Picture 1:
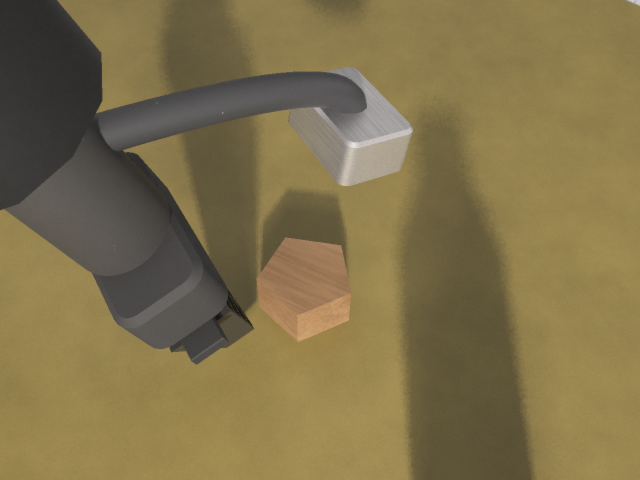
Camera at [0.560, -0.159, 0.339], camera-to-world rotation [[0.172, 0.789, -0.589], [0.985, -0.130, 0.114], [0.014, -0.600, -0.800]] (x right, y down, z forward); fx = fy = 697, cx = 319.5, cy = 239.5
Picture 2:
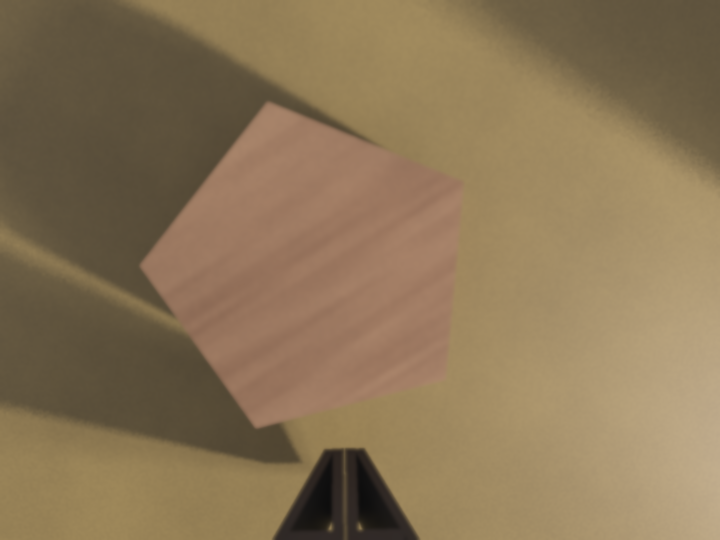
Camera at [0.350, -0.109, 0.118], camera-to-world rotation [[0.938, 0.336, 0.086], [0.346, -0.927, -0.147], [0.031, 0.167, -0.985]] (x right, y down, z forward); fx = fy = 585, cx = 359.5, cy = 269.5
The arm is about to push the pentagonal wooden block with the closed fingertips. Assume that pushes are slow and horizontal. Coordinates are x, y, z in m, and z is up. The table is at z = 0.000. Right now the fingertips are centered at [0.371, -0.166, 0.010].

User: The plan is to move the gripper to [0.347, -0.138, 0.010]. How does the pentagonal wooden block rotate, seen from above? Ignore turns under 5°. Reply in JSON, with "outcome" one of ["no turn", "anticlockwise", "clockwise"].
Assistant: {"outcome": "clockwise"}

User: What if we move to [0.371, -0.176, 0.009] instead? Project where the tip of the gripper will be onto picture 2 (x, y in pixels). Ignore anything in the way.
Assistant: [327, 523]

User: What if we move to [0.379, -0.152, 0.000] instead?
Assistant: [398, 411]
